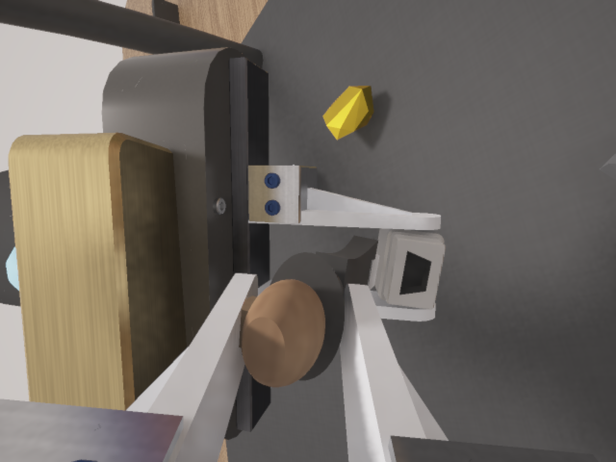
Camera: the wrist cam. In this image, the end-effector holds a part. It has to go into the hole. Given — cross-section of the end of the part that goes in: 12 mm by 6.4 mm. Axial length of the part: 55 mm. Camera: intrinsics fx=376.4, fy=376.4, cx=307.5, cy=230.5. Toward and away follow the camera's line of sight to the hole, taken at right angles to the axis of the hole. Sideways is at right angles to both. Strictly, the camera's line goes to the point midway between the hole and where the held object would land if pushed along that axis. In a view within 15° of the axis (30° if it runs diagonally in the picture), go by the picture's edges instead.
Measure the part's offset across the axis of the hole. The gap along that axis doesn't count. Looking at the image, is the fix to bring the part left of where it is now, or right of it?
The fix is to bring it right.

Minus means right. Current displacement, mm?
11 mm

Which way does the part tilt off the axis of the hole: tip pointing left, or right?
Right

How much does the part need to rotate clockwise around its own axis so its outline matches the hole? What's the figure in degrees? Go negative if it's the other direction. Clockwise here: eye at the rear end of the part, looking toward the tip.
-1

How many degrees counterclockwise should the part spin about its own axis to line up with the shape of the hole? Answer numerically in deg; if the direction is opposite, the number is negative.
1

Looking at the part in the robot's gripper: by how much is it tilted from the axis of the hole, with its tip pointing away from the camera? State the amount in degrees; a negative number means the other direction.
13

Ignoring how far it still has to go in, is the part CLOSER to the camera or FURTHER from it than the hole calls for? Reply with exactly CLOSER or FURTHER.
CLOSER

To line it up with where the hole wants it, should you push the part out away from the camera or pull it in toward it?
Push out

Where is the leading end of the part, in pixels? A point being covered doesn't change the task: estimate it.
x=365, y=267

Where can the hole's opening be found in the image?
x=415, y=274

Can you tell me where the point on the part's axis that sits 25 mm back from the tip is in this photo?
x=335, y=291

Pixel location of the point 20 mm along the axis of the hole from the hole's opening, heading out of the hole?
x=436, y=301

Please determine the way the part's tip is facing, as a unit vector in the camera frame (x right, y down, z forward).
[0.38, -0.11, 0.92]

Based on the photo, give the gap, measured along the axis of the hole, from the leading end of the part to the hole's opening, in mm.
3

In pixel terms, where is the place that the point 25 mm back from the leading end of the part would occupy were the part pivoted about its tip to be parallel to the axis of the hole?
x=377, y=301

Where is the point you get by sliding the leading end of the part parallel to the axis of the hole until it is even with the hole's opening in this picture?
x=364, y=264
